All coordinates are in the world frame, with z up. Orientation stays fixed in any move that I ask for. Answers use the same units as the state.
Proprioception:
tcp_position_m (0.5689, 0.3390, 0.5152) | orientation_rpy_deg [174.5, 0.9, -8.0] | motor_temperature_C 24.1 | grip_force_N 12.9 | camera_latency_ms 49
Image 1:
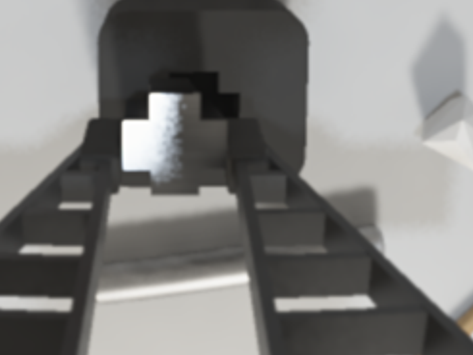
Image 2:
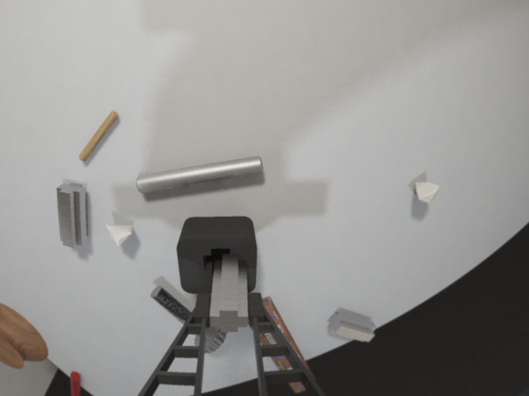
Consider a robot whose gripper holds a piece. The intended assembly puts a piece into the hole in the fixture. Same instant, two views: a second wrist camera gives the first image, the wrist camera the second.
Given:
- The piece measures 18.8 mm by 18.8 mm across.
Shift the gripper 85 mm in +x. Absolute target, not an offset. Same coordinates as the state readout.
(0.6539, 0.3390, 0.5152)
